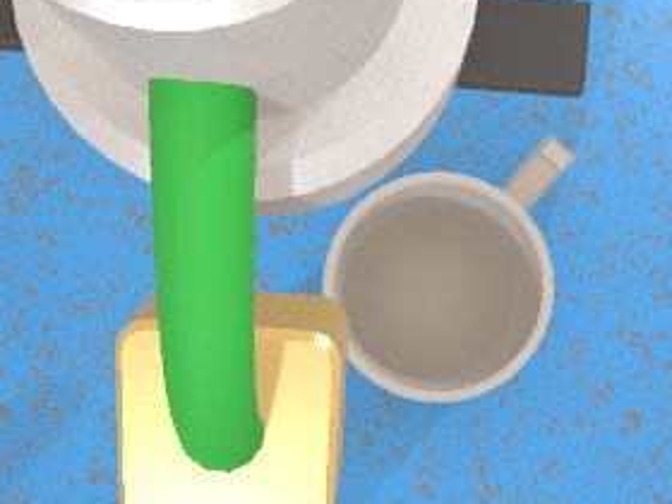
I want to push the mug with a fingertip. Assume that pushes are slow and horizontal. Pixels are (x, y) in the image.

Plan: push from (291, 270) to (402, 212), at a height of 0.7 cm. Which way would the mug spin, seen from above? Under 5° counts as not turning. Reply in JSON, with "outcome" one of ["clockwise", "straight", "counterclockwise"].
{"outcome": "clockwise"}
